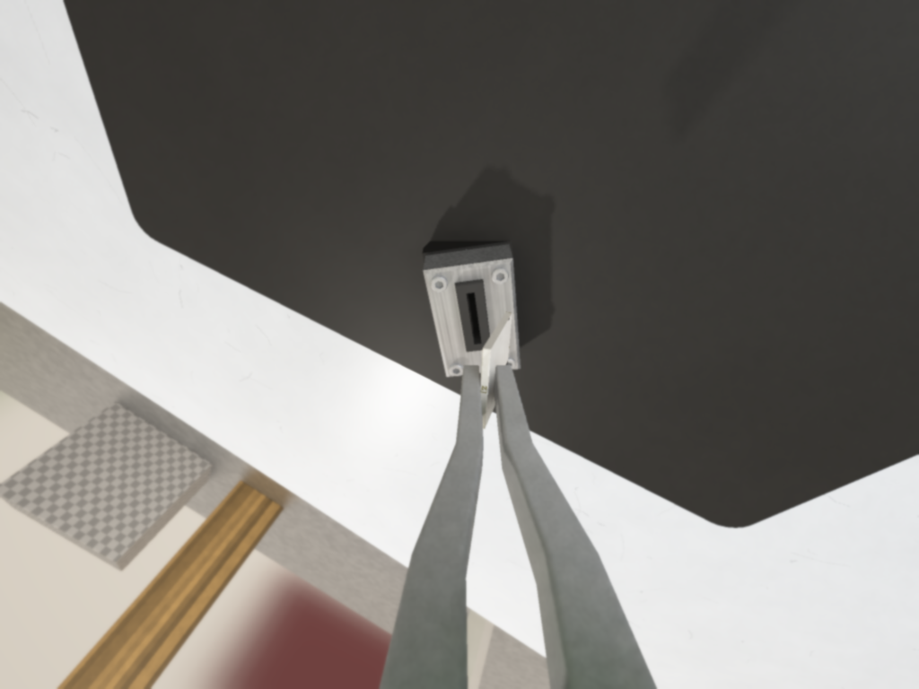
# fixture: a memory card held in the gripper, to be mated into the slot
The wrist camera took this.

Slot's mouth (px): [474, 319]
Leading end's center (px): [506, 345]
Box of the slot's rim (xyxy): [466, 292, 481, 344]
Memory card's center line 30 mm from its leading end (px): [485, 387]
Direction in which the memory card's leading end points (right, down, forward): [0.29, -0.37, 0.88]
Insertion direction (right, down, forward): [0.00, -0.60, 0.80]
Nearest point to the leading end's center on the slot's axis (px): [476, 365]
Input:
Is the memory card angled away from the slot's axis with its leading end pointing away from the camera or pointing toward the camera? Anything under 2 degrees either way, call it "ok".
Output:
Away
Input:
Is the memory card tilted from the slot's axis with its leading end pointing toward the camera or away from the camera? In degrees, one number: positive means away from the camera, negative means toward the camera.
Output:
16.1
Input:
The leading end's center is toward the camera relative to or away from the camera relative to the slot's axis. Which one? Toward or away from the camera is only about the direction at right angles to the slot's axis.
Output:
Toward
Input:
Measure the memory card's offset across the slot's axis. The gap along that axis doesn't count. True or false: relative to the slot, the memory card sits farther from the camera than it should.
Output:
False
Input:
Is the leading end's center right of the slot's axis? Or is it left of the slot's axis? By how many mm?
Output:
Right, 10.7 mm
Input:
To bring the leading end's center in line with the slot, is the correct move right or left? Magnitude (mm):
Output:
Left, 10.7 mm
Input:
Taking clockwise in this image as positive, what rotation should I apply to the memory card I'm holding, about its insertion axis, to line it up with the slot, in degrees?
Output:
-8.3°
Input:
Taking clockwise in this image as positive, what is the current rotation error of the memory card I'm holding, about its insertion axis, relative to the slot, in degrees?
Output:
+8.3°
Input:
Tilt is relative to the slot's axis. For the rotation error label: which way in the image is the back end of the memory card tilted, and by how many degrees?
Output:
Left, 15.0°
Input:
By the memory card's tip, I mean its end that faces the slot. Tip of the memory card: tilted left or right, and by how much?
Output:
Right by 15.0°
